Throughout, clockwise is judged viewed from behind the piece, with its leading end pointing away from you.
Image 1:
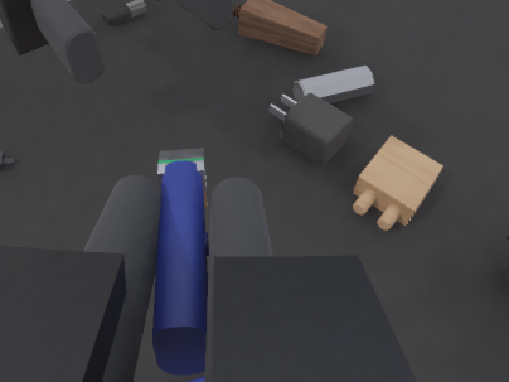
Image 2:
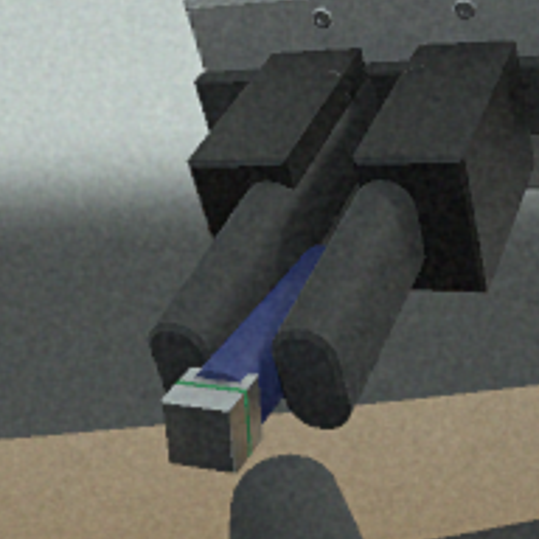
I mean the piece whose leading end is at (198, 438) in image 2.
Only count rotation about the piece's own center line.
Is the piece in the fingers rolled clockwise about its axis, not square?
No
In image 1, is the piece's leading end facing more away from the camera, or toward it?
Away
